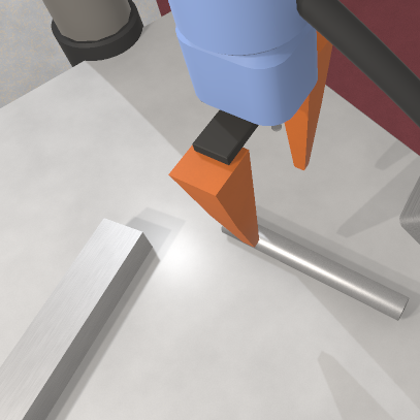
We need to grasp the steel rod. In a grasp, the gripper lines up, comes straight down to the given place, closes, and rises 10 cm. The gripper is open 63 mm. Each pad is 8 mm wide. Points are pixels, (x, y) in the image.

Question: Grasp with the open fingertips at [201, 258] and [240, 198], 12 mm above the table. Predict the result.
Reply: It slips out of the fingers as they lift.
